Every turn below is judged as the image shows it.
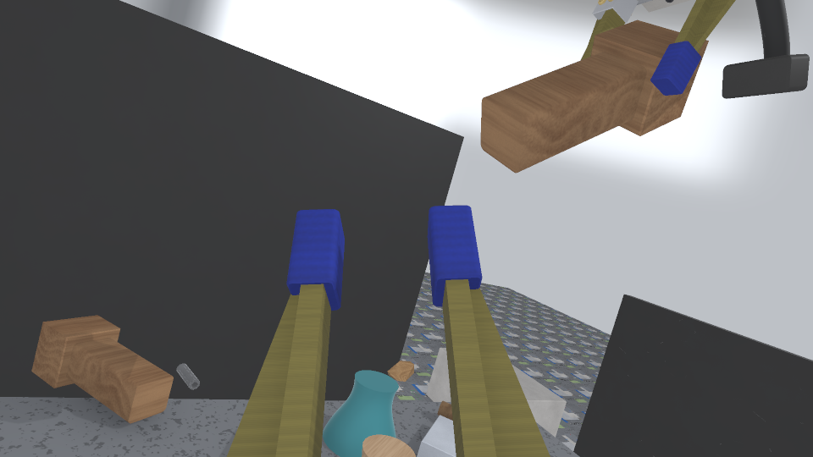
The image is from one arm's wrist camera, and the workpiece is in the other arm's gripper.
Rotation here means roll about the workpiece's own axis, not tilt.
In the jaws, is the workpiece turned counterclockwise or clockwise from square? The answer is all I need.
clockwise
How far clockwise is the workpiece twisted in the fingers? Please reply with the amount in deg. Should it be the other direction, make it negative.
26
